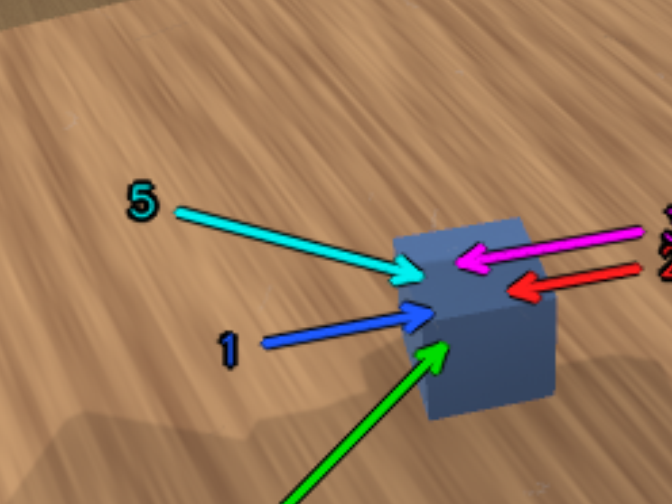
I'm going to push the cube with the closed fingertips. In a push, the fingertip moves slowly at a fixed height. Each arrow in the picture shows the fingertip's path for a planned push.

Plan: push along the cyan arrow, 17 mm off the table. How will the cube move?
It slides, and turns clockwise by about 5° (seen from above).
